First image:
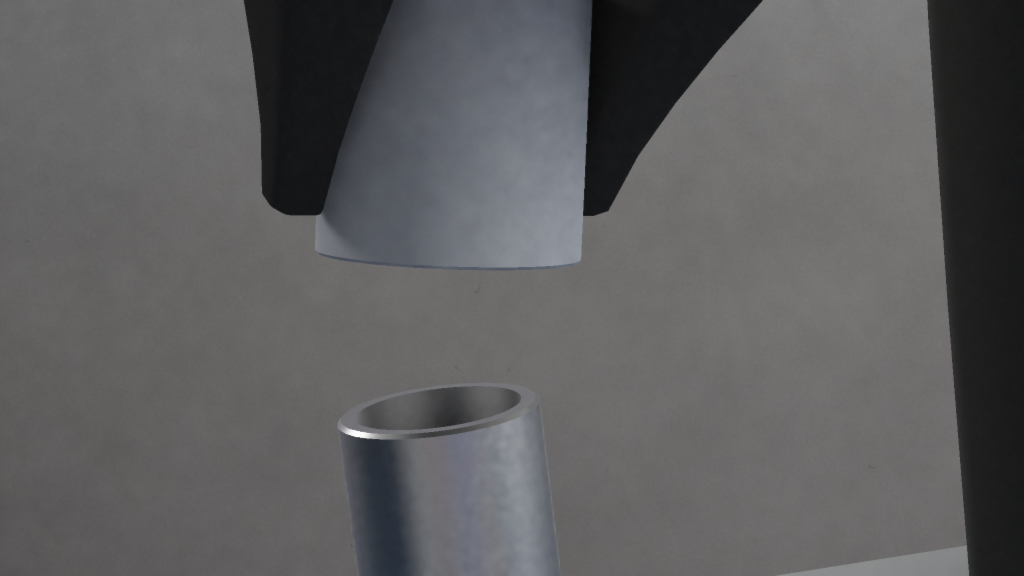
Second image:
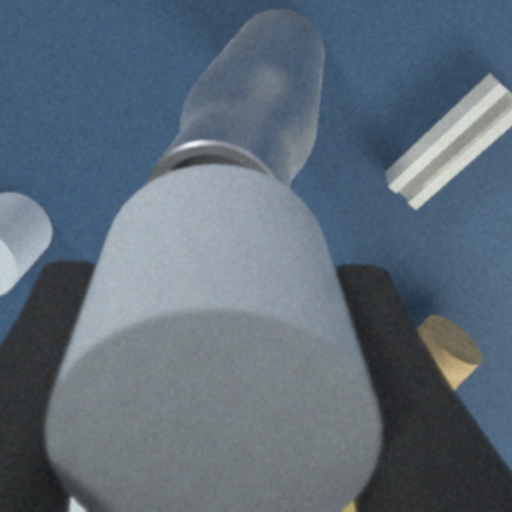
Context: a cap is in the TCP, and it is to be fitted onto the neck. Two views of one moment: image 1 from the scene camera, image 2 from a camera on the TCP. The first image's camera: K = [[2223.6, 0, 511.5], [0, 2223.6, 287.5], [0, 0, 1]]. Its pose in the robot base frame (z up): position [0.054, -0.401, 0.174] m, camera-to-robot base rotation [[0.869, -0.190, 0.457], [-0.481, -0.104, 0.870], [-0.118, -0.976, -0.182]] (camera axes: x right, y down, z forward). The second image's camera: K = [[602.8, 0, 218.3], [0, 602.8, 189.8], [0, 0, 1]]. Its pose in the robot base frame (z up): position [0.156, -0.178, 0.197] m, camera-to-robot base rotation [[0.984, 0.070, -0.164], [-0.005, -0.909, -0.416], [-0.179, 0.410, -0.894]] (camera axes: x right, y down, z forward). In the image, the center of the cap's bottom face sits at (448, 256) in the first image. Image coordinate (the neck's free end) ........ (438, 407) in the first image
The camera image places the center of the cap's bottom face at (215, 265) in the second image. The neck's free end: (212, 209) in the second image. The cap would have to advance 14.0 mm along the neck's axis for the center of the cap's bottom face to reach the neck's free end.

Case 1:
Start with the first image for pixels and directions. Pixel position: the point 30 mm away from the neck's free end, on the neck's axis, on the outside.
(397, 93)
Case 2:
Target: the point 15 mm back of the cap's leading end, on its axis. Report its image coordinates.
(454, 97)
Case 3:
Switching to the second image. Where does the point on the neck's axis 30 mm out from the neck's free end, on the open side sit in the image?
(150, 354)
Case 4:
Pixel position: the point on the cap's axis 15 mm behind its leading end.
(214, 354)
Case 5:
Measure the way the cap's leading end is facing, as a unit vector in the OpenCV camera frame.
[0.00, -0.42, 0.91]
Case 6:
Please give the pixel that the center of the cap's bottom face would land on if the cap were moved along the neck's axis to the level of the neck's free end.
(234, 211)
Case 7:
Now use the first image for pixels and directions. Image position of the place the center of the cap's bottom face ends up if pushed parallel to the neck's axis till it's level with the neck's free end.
(466, 400)
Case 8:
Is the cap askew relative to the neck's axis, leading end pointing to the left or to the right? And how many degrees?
9° left
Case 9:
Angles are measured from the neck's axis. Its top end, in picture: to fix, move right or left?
left
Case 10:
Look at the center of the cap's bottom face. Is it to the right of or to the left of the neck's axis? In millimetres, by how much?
3 mm right
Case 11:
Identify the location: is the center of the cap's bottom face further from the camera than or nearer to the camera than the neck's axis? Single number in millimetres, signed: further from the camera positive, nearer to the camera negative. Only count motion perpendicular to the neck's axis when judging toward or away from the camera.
1
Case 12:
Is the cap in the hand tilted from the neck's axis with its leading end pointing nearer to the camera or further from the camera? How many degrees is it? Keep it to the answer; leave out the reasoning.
4° nearer
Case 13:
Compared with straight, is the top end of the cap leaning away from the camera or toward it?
Away
